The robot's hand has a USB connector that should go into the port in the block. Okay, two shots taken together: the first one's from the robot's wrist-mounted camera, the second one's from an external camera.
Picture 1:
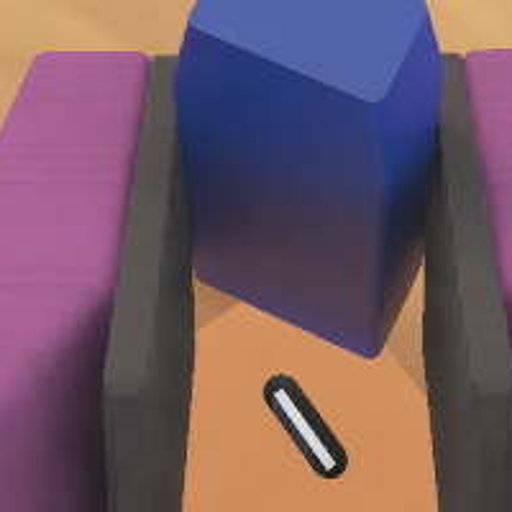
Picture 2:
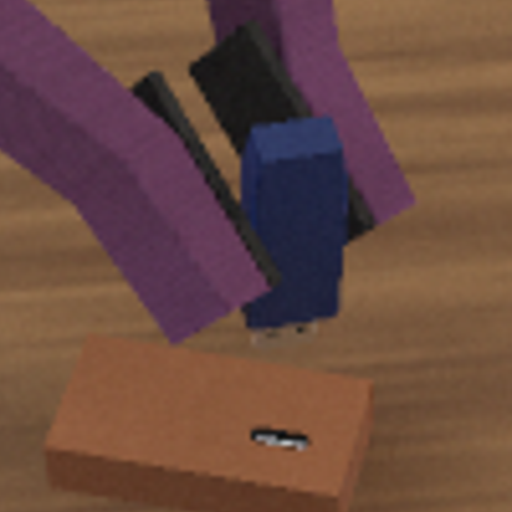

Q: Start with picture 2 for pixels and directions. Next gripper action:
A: Swing the USB connector's top 4° left, pivoting on its leading end. Turn it 28° clockwise, as seen from its top. Move the USB connector 1.3 mm left. Then push it straight in.
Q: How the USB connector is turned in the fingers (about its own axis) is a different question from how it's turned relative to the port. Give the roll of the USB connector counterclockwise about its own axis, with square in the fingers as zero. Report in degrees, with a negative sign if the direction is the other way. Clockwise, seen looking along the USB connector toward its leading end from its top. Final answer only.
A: -26
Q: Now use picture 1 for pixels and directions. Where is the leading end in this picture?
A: [308, 314]
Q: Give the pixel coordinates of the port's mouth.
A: [305, 425]
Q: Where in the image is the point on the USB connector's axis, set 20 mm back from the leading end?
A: [308, 176]
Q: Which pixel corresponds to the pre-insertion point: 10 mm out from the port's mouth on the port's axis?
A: [311, 383]
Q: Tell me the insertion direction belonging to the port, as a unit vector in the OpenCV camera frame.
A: [-0.03, 0.56, 0.83]
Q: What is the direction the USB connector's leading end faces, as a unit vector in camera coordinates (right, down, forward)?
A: [0.02, 0.60, 0.80]
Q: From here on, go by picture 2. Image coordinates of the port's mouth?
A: [280, 438]
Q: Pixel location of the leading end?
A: [285, 340]
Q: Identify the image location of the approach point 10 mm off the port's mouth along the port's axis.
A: [277, 390]
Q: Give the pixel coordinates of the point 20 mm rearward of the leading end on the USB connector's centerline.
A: [291, 237]
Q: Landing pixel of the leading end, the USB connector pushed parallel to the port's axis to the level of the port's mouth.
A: [289, 440]
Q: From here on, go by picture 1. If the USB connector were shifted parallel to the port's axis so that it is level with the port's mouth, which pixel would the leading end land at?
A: [295, 409]
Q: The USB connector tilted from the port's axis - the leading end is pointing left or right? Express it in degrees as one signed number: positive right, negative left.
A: 3
